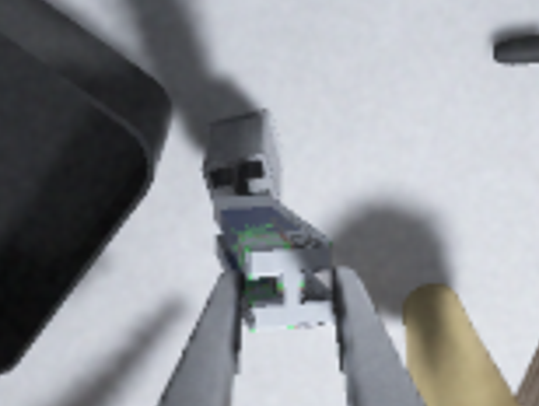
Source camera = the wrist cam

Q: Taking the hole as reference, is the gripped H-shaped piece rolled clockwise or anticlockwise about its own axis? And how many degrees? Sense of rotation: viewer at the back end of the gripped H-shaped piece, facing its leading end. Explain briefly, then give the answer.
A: Across its leading end, its midline runs from (216, 225) to (266, 222)
Matched to the hole, that would run from (217, 231) to (265, 216)
So it's rolled about 13° clockwise
=> clockwise, 13°

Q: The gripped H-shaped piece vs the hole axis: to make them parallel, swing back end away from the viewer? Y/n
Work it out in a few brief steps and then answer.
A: Leading end at (241, 223)
50 mm back along its center line: (260, 247)
If it were straight, that would be at (235, 299)
The difference has a component of 47.9 px toward the viewer
At about 2.77 px/mm, that's 47.9 / 2.77 = 17.3 mm
Its back end leans asin(17.3 / 50) = 20° that way, so its leading end points away from the viewer
=> yes

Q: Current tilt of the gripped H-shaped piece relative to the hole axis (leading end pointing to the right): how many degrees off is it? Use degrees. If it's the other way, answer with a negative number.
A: -7

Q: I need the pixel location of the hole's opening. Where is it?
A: (241, 189)

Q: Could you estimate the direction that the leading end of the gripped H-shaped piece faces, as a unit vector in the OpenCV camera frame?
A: [-0.14, -0.07, 0.99]

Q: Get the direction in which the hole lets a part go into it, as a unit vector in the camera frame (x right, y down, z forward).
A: [0.01, -0.40, 0.91]

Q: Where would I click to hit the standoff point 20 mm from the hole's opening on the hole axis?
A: (239, 212)

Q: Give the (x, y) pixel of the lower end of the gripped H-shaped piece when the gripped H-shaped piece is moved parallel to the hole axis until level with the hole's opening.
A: (244, 197)
